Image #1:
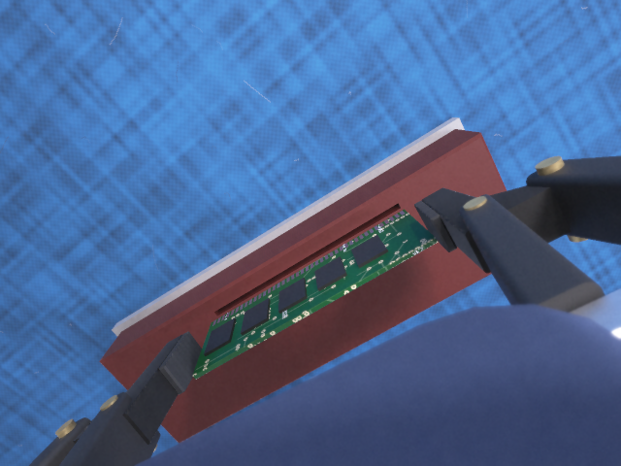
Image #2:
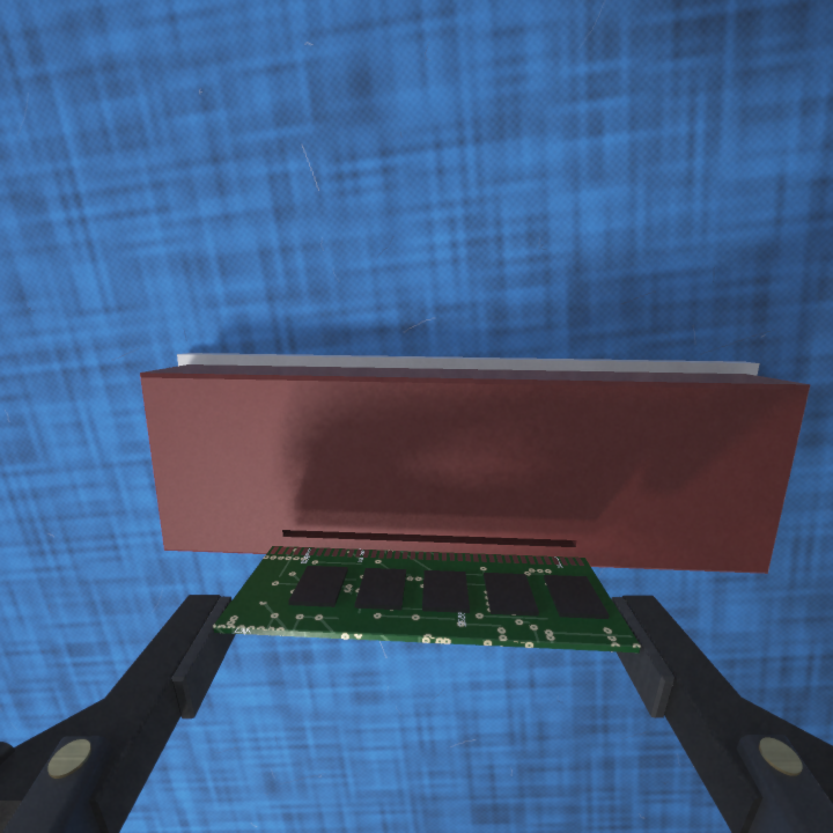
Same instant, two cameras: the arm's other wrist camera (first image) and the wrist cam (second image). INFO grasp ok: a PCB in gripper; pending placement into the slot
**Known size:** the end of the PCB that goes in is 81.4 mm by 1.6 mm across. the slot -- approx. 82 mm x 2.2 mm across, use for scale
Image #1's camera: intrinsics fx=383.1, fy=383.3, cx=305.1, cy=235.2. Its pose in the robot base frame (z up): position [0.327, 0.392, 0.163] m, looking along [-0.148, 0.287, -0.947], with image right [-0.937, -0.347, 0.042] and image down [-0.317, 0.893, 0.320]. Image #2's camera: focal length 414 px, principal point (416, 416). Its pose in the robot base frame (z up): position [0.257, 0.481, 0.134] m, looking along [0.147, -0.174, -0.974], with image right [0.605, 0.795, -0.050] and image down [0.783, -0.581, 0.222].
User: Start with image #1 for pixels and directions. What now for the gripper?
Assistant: It's lined up and straight, so slide it straight in.
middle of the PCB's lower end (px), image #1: (304, 269)
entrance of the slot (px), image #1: (304, 261)
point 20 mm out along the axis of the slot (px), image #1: (306, 285)
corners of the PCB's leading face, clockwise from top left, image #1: (215, 319), (399, 211), (401, 215), (217, 322)
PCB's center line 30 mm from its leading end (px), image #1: (309, 312)
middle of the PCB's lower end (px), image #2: (426, 554)
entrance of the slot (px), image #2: (427, 538)
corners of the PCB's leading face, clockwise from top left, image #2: (279, 545), (577, 556), (576, 562), (279, 551)
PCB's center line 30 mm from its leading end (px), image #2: (421, 639)
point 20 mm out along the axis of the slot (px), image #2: (424, 582)
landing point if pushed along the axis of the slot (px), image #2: (426, 539)
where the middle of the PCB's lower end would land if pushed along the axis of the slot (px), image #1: (304, 261)
